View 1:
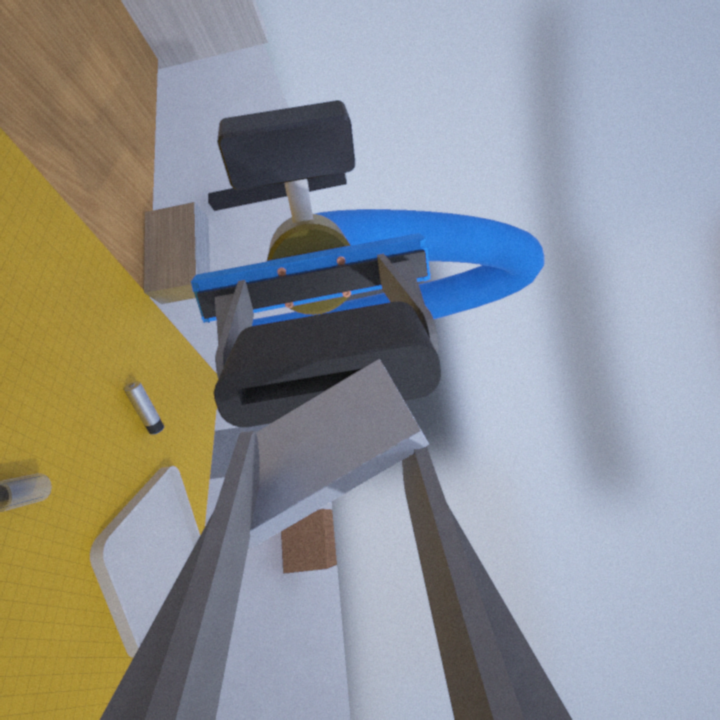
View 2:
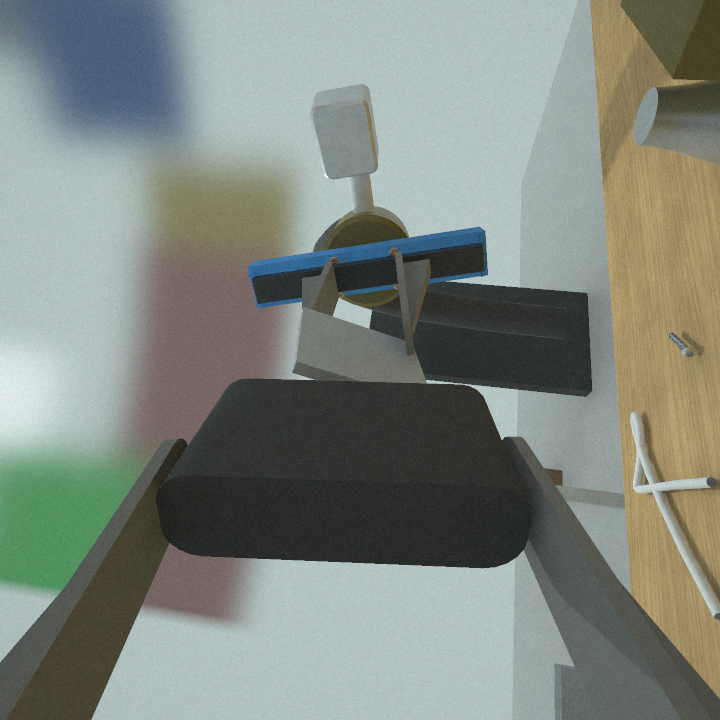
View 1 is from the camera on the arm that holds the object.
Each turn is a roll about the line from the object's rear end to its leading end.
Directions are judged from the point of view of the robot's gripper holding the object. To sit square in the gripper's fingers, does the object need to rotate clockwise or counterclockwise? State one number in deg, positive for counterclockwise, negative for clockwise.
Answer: -30
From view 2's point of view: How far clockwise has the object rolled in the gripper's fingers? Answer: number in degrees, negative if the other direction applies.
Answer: 30
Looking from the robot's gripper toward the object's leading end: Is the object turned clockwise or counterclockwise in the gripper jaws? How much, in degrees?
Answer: Counterclockwise, 30°
